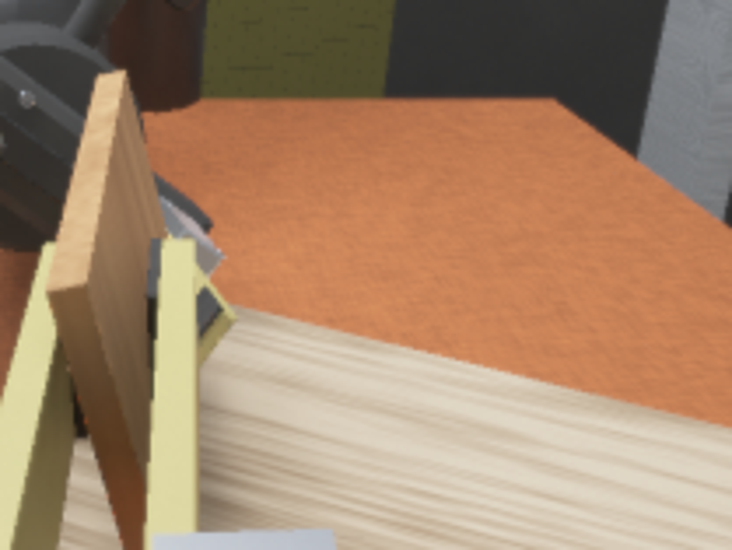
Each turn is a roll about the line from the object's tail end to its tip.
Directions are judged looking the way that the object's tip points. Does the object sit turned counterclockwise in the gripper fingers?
yes
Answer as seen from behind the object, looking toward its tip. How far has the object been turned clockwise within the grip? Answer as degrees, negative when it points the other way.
-11.1
